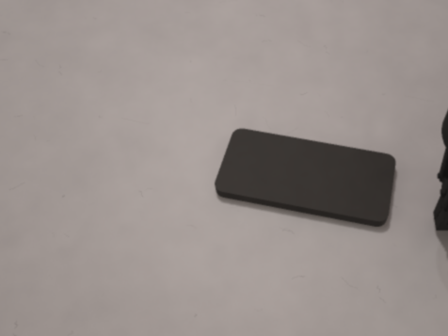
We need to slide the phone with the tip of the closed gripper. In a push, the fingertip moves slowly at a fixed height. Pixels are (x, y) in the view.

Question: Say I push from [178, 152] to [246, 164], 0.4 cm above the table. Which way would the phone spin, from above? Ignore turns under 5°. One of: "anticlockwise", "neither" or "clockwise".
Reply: neither
